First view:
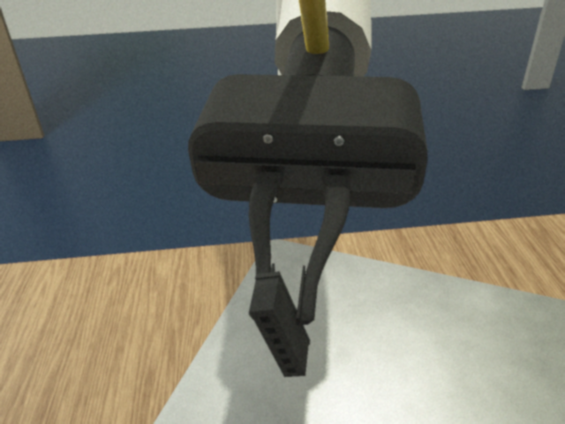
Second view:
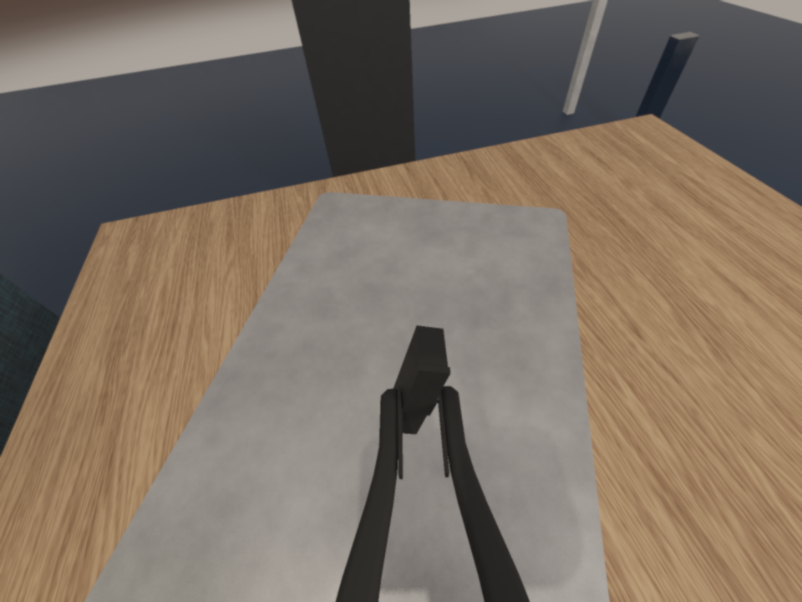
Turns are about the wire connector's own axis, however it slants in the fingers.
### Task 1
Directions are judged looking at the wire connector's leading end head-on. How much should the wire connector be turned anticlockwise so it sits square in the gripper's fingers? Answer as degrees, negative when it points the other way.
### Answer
-15
